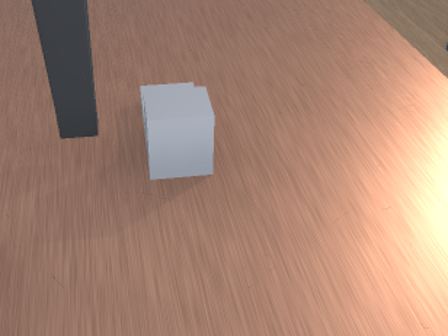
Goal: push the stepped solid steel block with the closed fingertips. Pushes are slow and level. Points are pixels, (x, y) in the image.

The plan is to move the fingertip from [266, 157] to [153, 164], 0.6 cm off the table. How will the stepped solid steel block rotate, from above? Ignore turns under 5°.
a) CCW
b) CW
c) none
b

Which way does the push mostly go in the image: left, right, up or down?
left
